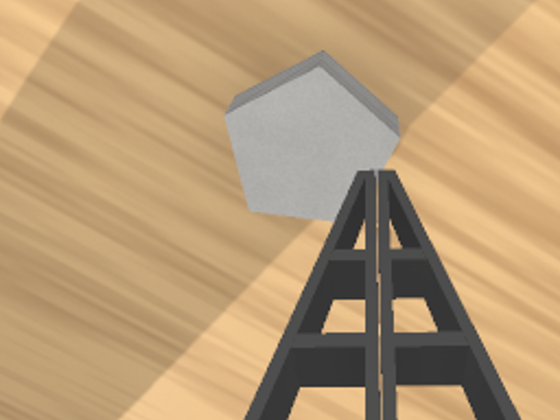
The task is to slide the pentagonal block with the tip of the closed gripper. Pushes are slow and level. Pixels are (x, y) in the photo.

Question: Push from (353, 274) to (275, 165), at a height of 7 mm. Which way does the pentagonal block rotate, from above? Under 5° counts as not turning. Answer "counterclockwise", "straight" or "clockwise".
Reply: clockwise

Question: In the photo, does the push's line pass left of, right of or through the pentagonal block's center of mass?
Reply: Left of it

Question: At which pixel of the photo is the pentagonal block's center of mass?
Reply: (311, 141)

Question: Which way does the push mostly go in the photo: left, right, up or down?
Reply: up
